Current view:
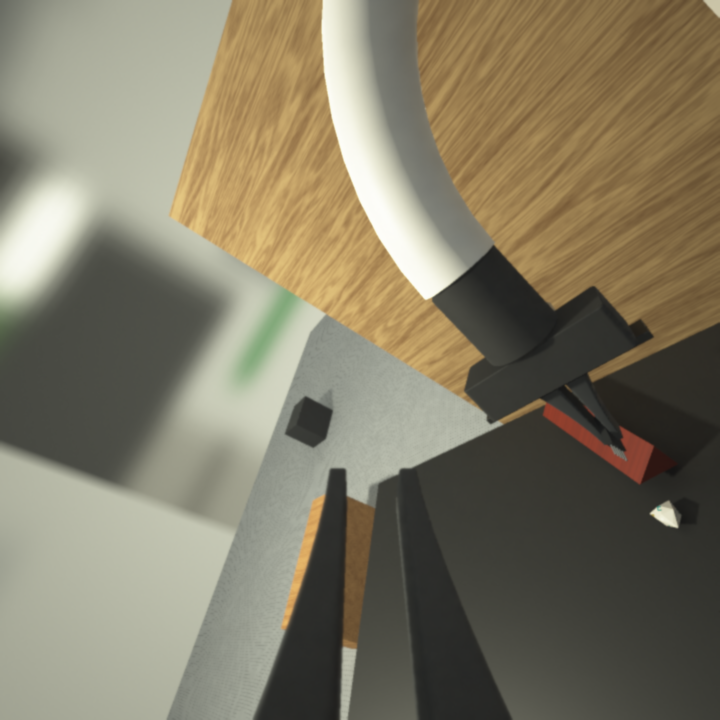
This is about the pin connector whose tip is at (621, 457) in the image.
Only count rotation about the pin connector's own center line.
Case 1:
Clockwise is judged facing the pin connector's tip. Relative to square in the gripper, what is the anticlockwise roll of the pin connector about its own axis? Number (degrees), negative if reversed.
4
